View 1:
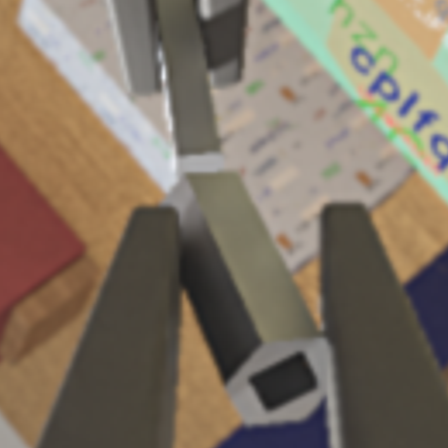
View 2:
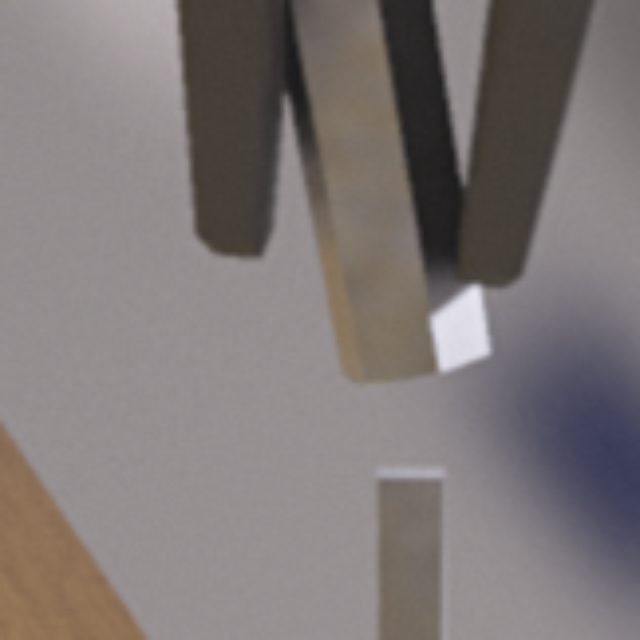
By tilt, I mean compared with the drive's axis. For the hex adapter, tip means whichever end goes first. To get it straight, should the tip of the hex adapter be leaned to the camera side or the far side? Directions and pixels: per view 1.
Lean it 5° to the camera side.

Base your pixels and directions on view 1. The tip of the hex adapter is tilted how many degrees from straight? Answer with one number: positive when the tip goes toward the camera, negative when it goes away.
-5°

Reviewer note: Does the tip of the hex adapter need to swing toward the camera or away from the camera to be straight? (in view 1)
The tip needs to swing 5° toward the camera.

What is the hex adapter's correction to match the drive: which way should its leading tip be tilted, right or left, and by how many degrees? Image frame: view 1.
Right, 11 degrees

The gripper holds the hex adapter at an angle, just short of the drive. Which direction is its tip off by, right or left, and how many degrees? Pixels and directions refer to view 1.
Left, 11 degrees

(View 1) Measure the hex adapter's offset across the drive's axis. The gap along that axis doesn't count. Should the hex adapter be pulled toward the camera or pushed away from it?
pushed

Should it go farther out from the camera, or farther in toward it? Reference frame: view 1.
Farther out from the camera, 2.6 mm.

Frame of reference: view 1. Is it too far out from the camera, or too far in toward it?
Too far in toward the camera, 2.6 mm.

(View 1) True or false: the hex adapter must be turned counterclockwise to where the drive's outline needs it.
False

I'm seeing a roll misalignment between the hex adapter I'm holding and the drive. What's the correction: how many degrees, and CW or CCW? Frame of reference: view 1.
18° CW

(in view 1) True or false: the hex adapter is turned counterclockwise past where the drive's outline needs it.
True
